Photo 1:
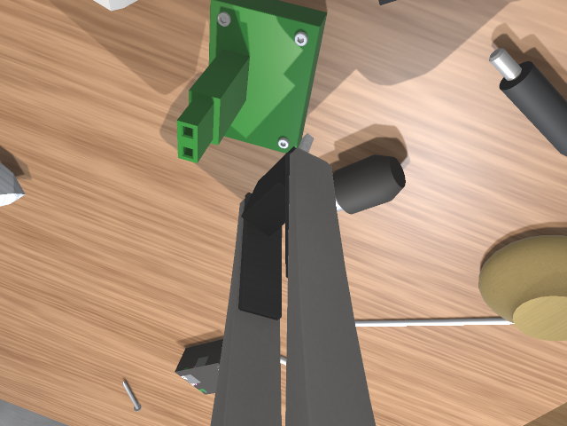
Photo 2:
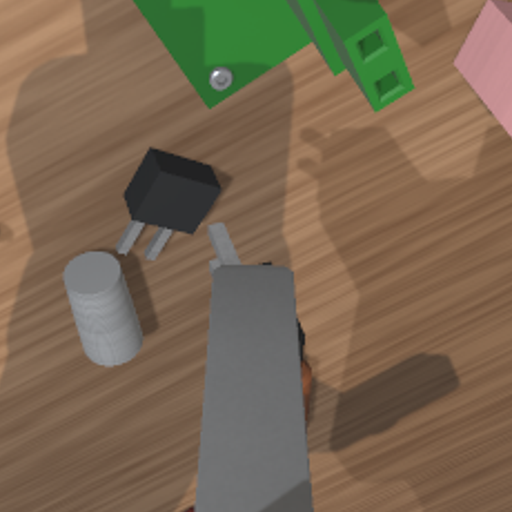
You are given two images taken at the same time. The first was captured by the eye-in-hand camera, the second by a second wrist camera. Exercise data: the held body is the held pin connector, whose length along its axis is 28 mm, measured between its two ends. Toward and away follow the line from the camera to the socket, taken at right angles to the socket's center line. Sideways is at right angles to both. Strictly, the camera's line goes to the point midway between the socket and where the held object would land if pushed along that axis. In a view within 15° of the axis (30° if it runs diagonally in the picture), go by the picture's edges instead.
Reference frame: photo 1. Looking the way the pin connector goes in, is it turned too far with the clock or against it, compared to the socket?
With it
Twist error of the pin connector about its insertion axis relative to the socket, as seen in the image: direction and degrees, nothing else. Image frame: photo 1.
clockwise 28°
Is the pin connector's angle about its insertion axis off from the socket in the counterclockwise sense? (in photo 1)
No.
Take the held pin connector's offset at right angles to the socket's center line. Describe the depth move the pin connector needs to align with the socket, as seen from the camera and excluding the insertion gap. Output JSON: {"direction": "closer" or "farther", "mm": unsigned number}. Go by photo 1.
{"direction": "farther", "mm": 23}
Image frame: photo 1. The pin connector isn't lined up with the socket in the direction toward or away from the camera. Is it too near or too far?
Too near
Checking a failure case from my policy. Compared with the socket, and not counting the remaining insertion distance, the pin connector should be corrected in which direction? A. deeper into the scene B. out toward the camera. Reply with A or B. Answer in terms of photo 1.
A
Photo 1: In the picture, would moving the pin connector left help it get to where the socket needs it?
Yes
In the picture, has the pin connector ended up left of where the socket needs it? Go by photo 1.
No
